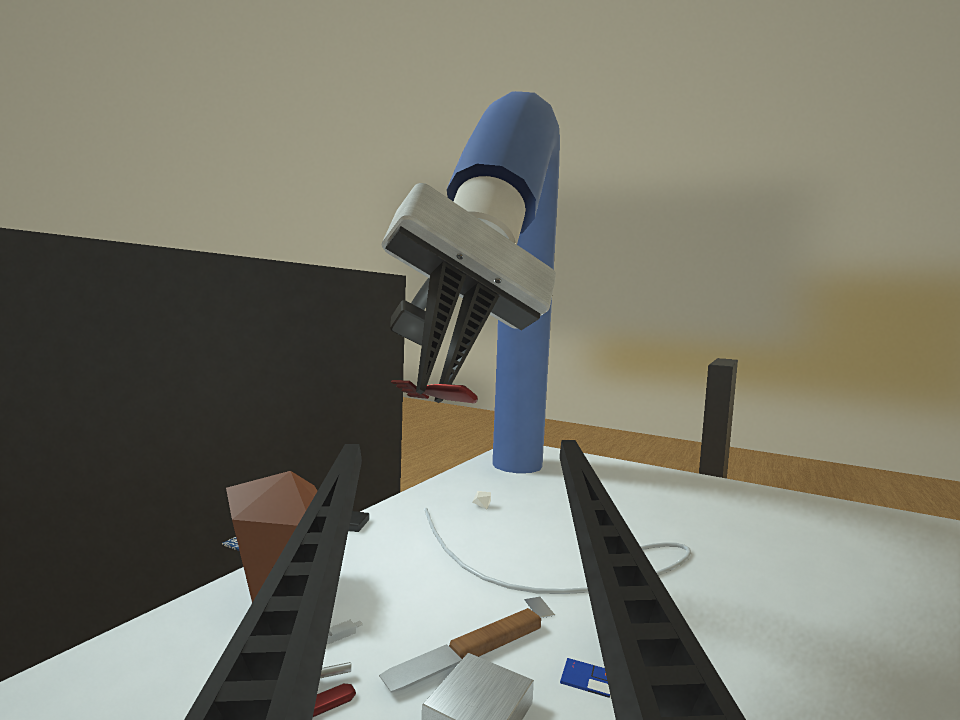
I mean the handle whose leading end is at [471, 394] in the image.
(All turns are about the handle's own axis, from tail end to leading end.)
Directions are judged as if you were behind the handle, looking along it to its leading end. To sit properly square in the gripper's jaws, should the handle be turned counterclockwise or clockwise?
clockwise
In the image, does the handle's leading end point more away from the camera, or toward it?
toward
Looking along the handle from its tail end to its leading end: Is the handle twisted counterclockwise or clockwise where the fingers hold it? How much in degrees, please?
12 degrees counterclockwise
